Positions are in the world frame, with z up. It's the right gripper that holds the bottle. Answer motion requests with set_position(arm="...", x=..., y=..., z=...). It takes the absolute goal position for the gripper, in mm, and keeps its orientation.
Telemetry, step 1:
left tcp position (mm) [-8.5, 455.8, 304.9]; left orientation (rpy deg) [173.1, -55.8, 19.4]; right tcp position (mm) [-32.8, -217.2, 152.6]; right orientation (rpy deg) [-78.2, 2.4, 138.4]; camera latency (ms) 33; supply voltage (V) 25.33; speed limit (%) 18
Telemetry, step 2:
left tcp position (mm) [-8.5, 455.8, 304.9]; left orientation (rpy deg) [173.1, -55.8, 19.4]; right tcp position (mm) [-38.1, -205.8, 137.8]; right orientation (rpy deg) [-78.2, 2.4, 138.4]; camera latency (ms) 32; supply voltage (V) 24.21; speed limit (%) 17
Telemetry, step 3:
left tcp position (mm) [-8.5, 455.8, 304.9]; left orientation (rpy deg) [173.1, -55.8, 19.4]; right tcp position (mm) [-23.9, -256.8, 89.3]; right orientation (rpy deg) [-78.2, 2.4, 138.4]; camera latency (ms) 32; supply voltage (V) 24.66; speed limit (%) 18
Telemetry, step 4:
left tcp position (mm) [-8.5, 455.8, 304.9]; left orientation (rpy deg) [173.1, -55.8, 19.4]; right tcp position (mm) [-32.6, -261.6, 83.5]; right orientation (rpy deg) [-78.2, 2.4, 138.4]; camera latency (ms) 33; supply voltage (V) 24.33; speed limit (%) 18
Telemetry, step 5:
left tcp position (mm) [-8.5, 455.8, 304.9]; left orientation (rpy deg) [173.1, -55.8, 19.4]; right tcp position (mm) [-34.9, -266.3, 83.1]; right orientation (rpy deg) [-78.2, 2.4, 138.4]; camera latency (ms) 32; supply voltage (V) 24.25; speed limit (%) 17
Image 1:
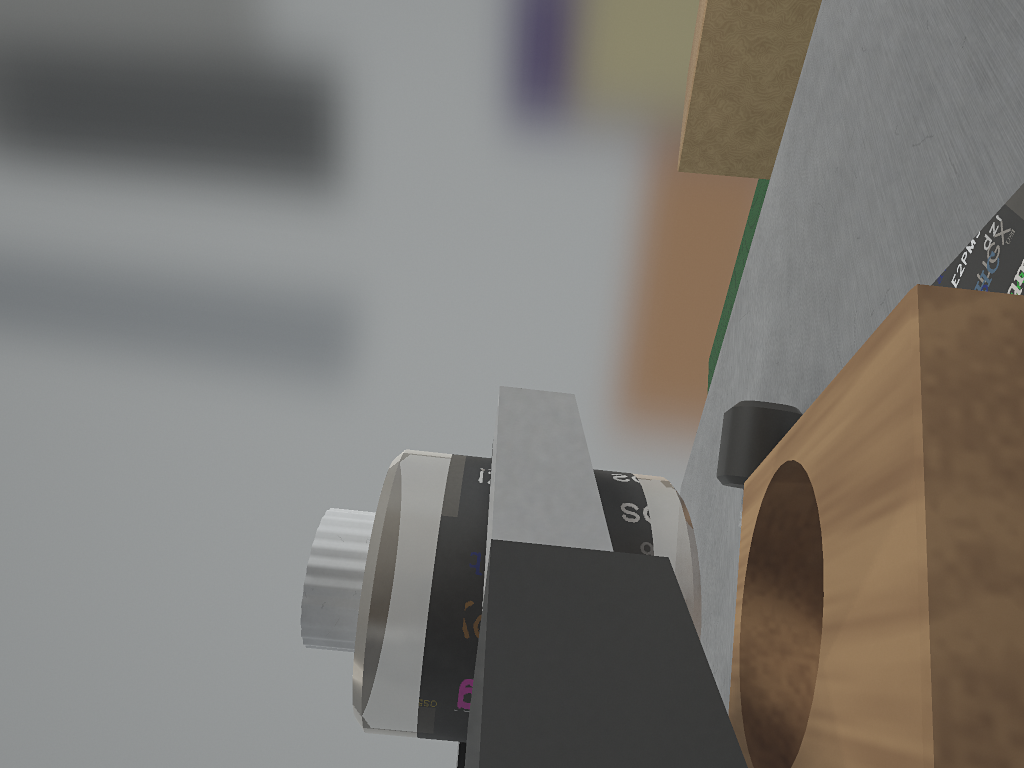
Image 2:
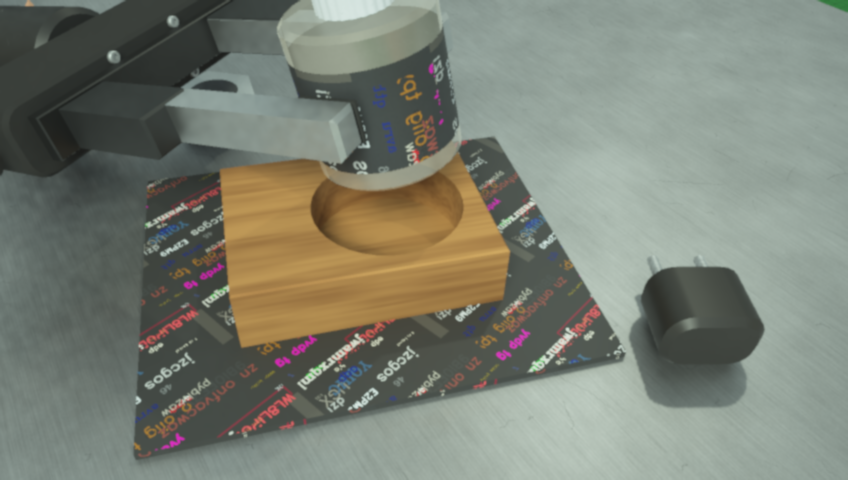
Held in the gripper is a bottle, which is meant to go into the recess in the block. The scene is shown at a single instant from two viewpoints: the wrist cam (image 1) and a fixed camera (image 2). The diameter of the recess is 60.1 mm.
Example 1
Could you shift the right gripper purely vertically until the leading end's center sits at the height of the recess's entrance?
set_position(arm="right", x=-34.9, y=-266.3, z=61.7)

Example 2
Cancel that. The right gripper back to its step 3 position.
set_position(arm="right", x=-23.9, y=-256.8, z=89.3)
